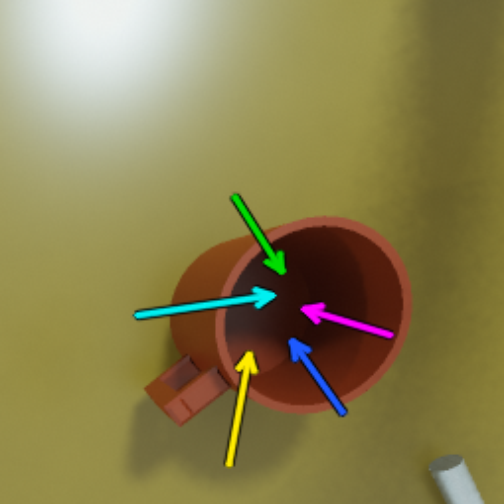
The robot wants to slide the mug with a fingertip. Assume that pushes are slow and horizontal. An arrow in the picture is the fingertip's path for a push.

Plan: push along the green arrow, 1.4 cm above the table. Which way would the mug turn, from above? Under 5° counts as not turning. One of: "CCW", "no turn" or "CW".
CW
